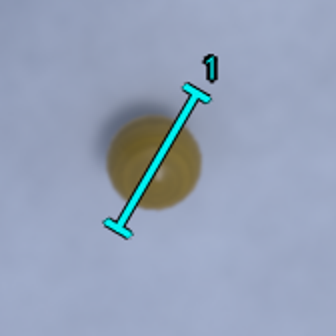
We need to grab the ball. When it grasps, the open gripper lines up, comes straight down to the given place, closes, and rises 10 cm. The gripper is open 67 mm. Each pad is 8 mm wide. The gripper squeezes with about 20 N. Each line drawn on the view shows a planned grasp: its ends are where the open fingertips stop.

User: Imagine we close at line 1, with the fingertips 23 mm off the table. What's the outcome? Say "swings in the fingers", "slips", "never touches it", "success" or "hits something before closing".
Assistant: success
